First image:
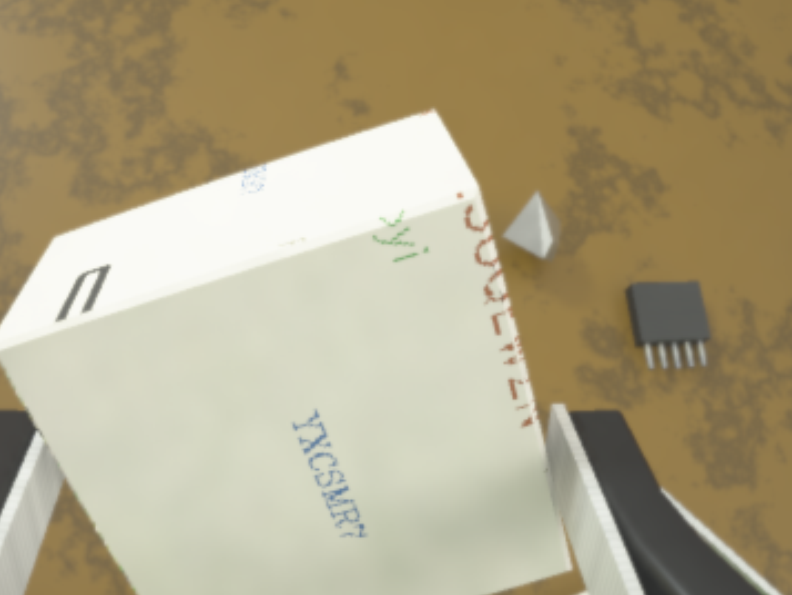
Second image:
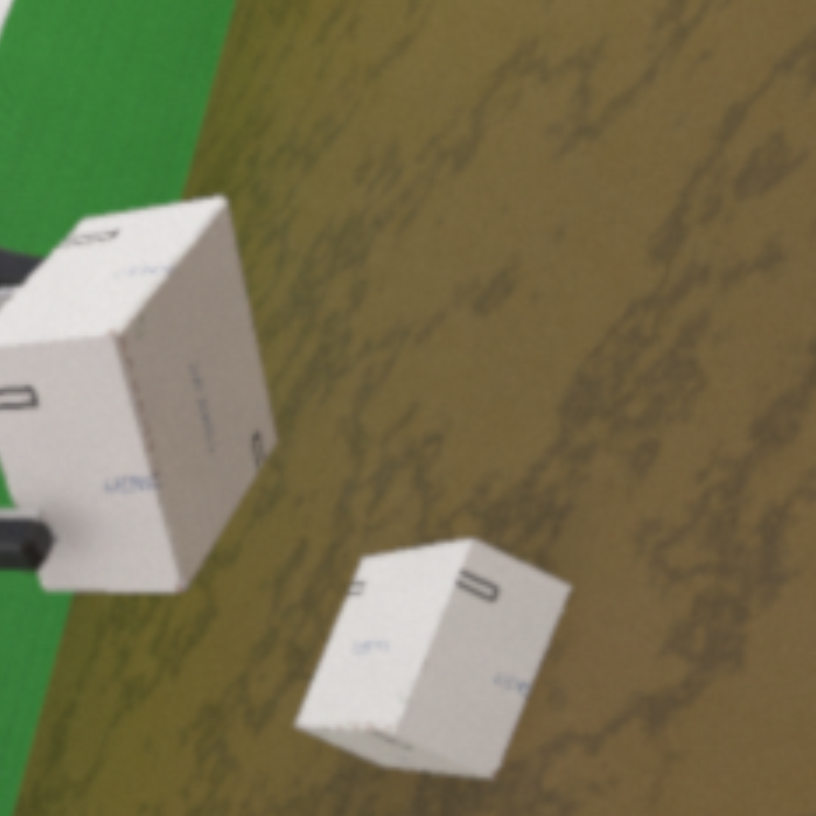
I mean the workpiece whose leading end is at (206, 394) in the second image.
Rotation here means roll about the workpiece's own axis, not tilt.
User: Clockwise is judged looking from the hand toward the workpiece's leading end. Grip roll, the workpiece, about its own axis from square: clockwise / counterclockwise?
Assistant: Counterclockwise
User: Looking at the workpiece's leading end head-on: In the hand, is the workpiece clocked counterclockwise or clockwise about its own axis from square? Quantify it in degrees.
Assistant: Clockwise, 19°
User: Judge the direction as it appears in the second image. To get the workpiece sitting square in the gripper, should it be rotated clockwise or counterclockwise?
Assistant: Counterclockwise
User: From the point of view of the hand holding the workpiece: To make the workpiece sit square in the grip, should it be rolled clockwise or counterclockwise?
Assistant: Clockwise
